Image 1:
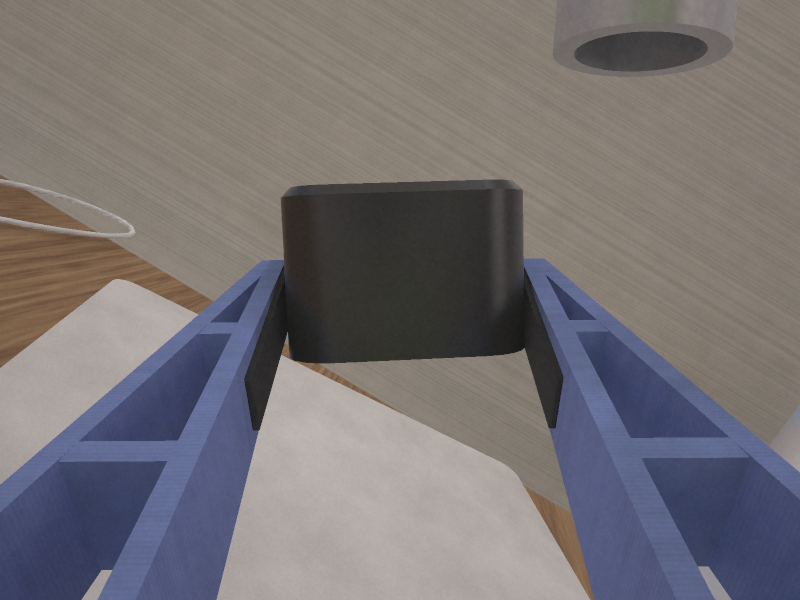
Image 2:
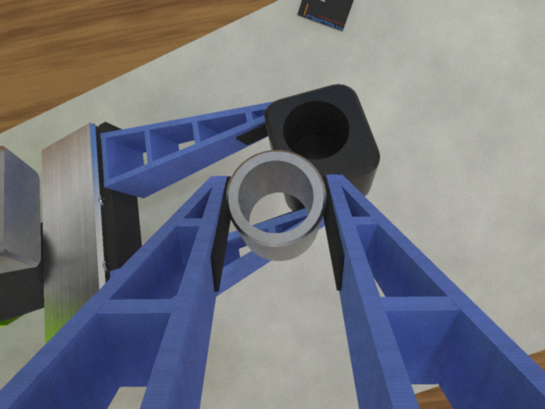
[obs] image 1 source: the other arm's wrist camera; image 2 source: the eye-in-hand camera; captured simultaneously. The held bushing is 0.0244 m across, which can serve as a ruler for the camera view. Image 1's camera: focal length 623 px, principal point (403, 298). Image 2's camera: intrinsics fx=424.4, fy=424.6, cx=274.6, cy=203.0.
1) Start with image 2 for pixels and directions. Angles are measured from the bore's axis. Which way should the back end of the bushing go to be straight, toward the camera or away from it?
Away from the camera, by 5.3°.
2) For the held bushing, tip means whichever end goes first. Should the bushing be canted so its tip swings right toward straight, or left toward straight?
Right
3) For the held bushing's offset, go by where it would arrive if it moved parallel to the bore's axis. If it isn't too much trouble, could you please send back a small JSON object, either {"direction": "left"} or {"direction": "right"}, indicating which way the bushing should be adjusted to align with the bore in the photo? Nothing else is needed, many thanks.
{"direction": "right"}
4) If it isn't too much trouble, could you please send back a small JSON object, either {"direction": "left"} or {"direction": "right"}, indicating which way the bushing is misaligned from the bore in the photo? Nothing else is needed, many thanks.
{"direction": "left"}
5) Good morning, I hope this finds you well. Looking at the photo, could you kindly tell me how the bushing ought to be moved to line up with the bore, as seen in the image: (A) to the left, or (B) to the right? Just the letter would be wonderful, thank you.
B
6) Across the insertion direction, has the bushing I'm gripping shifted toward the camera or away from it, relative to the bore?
It has shifted toward the camera.
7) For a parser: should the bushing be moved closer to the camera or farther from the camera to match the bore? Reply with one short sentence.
It should be moved farther from the camera.
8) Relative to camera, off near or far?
Near
